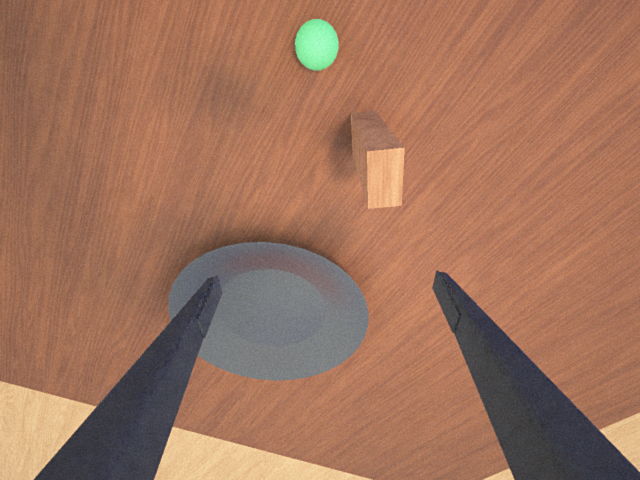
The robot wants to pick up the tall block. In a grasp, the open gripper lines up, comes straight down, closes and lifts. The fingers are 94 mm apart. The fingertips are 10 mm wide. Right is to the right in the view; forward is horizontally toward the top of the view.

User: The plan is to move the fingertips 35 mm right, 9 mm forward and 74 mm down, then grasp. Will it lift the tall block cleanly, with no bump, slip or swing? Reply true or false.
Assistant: true

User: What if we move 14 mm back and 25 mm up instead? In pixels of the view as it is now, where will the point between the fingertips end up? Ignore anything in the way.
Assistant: (327, 350)

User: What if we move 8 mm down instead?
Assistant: (326, 269)
